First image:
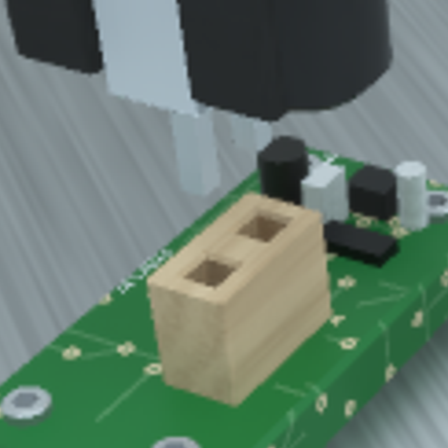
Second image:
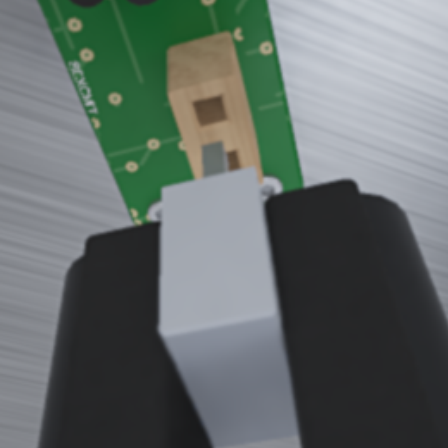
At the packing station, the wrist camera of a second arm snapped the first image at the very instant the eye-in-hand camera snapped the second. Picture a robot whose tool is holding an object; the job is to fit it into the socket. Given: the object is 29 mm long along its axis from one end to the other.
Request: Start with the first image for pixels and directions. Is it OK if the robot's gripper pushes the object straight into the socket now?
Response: Yes. It's lined up and straight, so push it straight in.
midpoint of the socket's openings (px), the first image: (235, 246)
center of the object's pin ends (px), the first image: (228, 165)
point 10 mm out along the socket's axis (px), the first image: (222, 151)
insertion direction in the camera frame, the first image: [0.00, 0.79, 0.61]
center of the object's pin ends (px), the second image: (222, 179)
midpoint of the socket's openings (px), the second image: (218, 140)
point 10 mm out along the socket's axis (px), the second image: (223, 190)
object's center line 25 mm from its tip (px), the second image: (238, 351)
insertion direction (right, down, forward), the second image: [-0.01, -0.68, 0.73]
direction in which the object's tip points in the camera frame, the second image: [0.00, -0.68, 0.73]
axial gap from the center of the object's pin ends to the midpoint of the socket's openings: 8.5 mm
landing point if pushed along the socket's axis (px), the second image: (218, 138)
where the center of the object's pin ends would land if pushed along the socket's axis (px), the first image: (238, 245)

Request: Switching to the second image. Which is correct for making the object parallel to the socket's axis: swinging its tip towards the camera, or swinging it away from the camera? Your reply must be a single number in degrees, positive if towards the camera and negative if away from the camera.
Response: 0
